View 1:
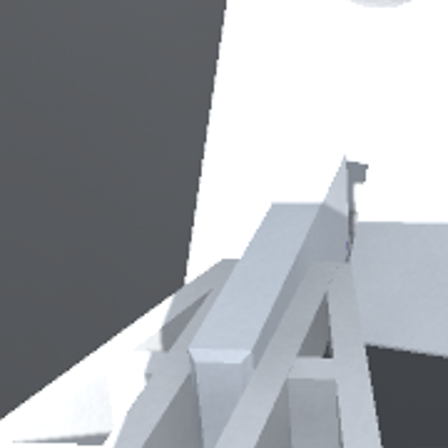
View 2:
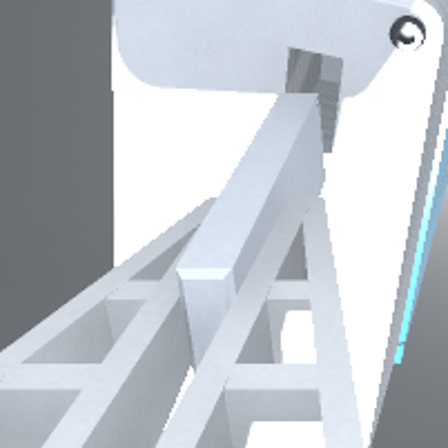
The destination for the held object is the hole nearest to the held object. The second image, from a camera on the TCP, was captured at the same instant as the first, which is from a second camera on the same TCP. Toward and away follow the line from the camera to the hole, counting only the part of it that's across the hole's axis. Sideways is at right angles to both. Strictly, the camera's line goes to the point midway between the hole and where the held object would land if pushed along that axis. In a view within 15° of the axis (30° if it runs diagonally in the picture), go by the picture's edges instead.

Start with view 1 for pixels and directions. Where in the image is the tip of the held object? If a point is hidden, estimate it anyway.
(327, 197)
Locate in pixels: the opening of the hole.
(328, 215)
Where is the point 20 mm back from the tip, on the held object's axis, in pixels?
(295, 267)
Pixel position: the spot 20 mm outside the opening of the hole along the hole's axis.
(309, 275)
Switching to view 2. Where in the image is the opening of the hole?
(311, 102)
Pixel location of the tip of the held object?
(304, 135)
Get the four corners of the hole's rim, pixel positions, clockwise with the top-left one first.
(289, 46), (343, 58), (331, 154), (280, 143)
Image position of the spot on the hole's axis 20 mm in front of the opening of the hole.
(271, 166)
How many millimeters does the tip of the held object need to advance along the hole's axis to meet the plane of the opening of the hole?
3.6 mm
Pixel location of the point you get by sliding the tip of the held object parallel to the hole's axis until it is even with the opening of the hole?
(310, 124)
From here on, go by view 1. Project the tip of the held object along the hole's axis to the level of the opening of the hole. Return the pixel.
(330, 188)
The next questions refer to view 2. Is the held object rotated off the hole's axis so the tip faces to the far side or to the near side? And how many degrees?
6 deg to the far side
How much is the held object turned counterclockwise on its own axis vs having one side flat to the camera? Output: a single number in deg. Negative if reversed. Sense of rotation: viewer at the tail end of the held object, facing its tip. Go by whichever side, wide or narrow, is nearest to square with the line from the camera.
+27
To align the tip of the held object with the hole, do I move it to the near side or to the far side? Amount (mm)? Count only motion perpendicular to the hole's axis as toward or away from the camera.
4.1 mm to the near side
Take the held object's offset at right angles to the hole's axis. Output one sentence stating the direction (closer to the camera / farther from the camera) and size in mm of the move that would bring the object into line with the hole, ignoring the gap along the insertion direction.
Move it 4.1 mm closer to the camera.
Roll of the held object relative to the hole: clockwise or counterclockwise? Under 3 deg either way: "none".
counterclockwise
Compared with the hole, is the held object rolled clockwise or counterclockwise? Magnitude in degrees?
11 deg counterclockwise
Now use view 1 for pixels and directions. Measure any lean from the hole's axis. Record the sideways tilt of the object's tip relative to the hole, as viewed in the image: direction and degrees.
Right, 4°
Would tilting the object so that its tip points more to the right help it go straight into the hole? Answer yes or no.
no
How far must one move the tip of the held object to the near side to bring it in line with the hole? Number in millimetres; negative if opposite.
-4.4
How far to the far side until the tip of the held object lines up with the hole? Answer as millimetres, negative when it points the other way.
+4.4
